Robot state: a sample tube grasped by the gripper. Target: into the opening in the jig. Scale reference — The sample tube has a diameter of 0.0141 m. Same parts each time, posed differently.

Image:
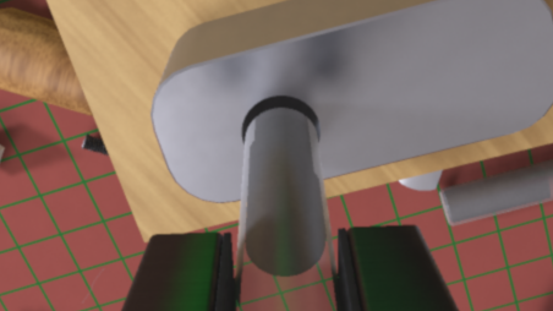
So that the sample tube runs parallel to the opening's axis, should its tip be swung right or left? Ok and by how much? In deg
0°

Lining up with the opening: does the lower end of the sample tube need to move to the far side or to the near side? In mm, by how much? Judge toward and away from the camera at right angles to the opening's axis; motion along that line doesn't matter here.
0.0 mm

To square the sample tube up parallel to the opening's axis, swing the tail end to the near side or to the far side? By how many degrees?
0°
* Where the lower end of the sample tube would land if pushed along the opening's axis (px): (281, 132)

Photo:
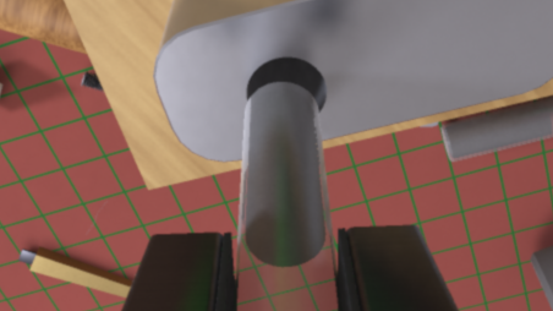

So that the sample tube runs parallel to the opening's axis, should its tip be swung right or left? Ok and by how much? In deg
0°

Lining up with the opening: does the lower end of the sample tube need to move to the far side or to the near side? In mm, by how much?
1.6 mm to the near side

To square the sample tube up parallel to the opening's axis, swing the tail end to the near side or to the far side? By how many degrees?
0°
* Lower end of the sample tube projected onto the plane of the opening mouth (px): (281, 100)
